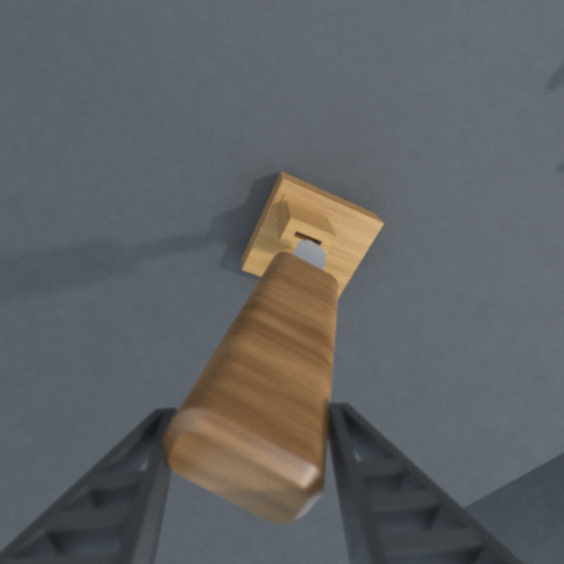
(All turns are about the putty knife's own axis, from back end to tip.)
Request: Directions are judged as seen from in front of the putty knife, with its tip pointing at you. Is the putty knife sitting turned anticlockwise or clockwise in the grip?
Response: anticlockwise

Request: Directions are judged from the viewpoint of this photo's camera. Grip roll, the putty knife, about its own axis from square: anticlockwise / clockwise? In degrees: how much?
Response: clockwise, 24 degrees
